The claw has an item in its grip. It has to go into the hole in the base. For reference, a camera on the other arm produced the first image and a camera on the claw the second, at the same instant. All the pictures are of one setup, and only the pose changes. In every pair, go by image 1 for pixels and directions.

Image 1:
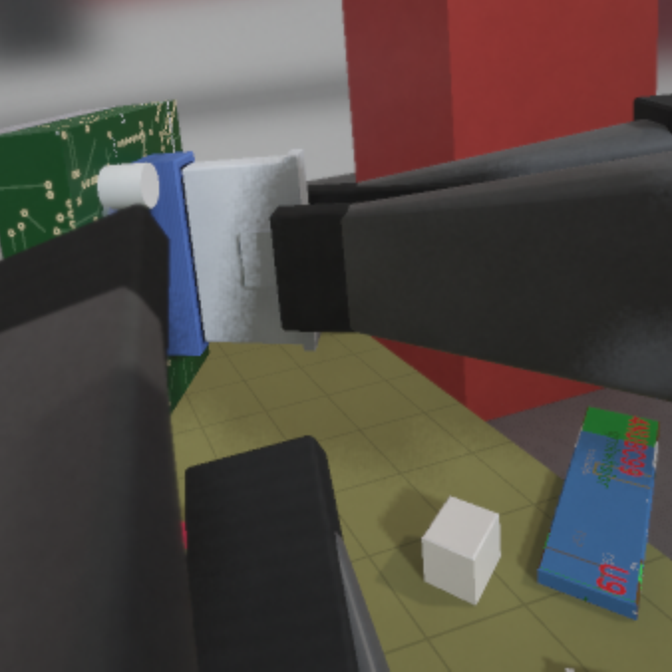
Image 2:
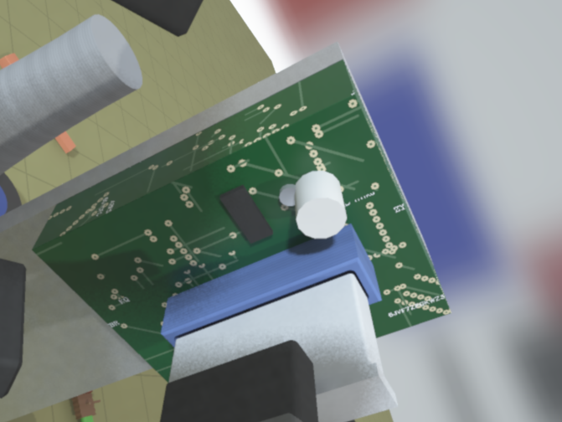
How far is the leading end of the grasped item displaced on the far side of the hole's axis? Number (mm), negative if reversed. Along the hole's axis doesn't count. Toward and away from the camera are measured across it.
0.0
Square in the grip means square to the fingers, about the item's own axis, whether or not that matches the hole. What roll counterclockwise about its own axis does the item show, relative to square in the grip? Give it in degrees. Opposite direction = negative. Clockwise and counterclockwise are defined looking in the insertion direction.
0
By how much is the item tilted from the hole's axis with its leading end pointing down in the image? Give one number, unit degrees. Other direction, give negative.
0
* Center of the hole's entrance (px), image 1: (198, 252)
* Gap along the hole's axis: 0.1 mm

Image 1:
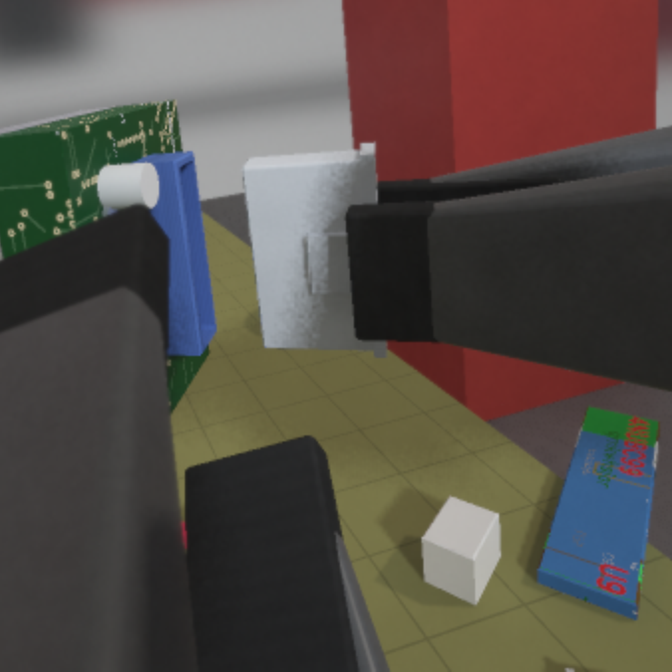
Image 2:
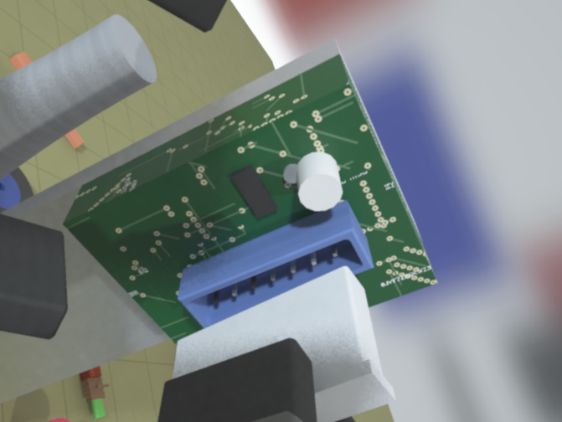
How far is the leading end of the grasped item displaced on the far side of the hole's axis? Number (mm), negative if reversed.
-4.1
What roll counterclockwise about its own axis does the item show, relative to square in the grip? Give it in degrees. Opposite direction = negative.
5
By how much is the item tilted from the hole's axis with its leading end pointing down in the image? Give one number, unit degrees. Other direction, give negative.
0
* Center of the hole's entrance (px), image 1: (198, 252)
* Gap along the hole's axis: 11.9 mm

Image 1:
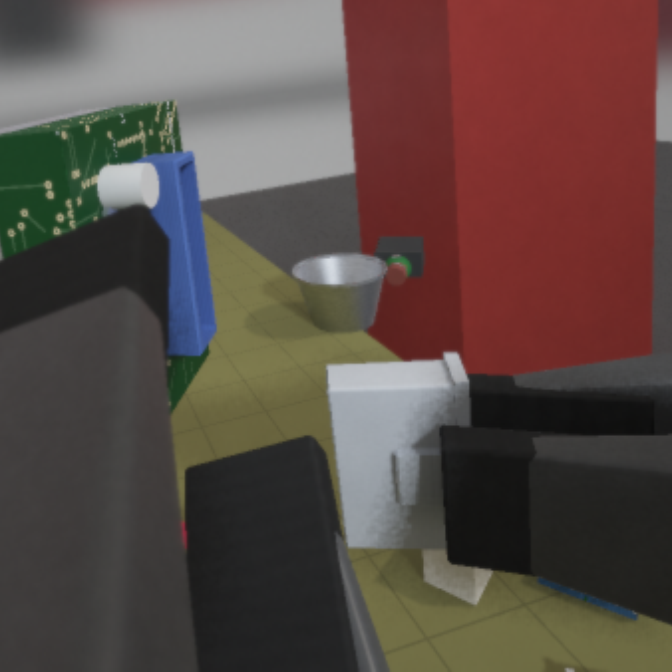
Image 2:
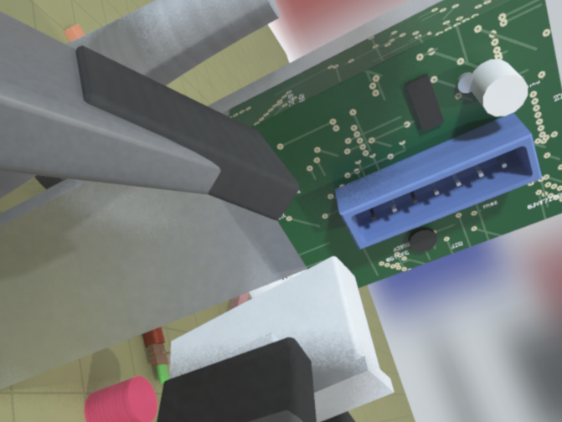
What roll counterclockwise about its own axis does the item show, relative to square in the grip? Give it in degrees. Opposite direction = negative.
8
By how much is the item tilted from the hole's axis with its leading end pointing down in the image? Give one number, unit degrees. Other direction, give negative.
5
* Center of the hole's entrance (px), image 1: (198, 252)
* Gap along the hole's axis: 22.9 mm

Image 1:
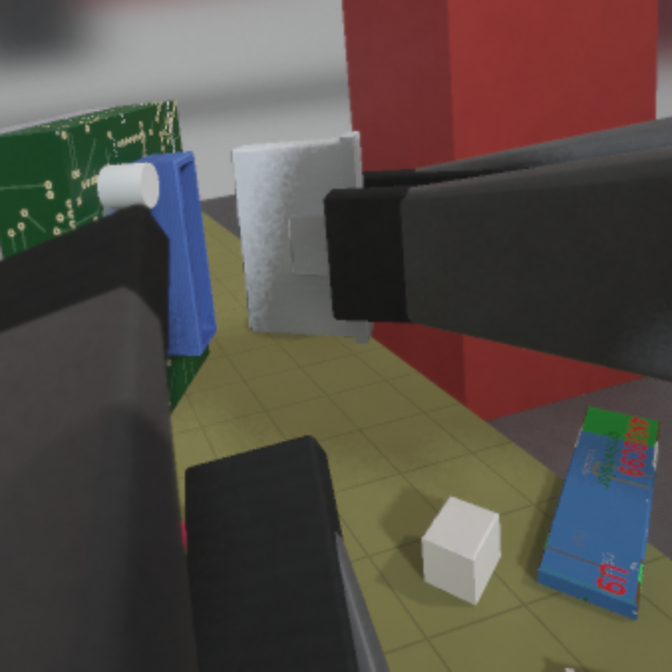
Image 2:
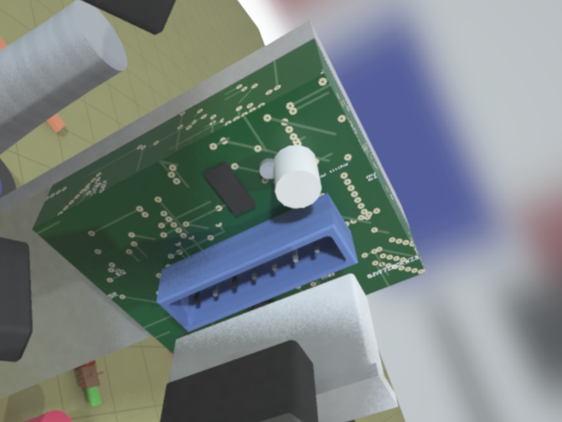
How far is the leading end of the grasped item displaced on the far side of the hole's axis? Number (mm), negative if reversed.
-0.6
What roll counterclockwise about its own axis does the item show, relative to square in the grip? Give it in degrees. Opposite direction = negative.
0
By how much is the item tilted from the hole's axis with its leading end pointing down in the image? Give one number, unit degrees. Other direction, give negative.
-1
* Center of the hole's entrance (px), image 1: (198, 252)
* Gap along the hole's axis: 9.3 mm

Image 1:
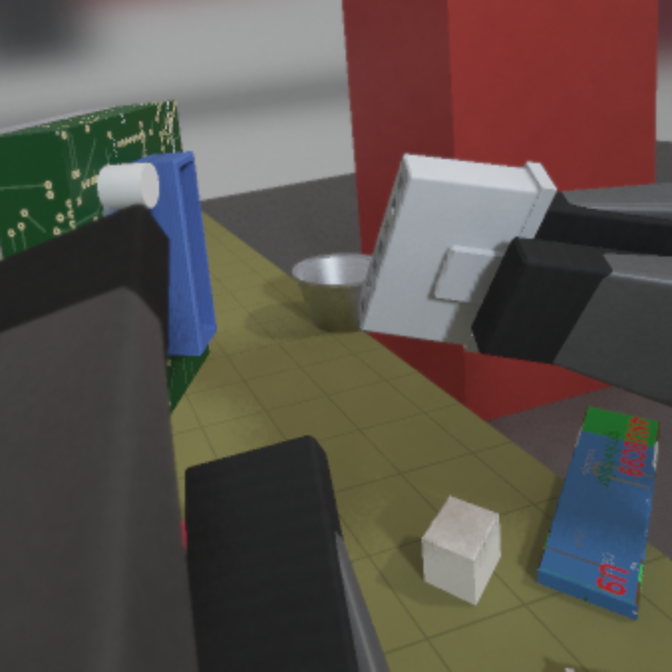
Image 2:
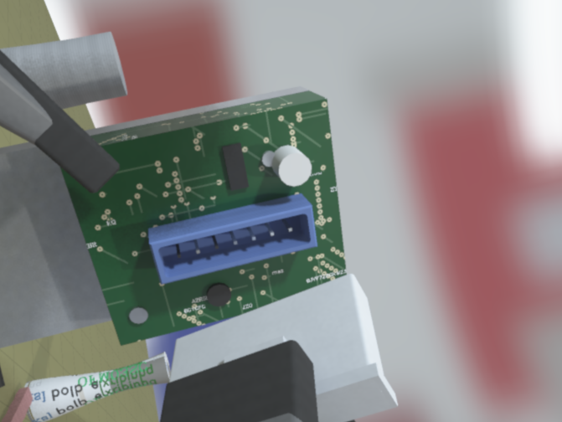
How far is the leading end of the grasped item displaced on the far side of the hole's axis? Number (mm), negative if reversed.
0.0
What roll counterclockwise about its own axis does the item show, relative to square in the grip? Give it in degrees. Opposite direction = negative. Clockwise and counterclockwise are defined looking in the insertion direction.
0
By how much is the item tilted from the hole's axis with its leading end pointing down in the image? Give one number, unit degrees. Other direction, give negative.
-9
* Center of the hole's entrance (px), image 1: (198, 252)
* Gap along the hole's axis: 31.7 mm
